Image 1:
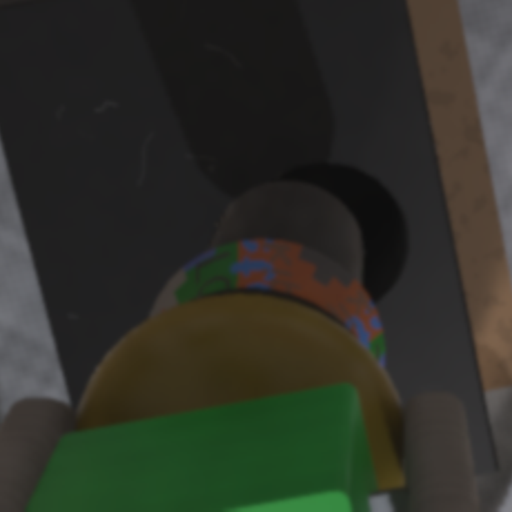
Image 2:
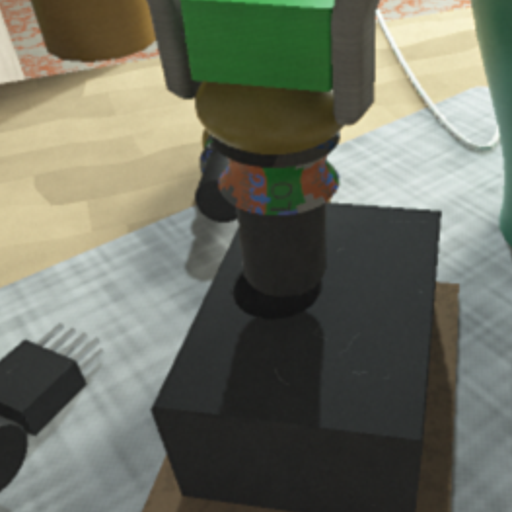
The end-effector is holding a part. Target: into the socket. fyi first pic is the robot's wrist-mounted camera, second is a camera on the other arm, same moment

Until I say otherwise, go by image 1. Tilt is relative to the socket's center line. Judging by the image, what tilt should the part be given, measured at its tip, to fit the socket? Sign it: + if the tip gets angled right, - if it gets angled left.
-2°
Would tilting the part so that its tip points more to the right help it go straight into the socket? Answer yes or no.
no
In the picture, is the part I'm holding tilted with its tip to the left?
No
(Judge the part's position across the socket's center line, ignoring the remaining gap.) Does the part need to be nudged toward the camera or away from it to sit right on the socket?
Away from it
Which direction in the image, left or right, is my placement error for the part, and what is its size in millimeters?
Left, 5.0 mm
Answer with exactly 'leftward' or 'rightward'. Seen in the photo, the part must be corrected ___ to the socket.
rightward
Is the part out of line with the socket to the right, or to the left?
left
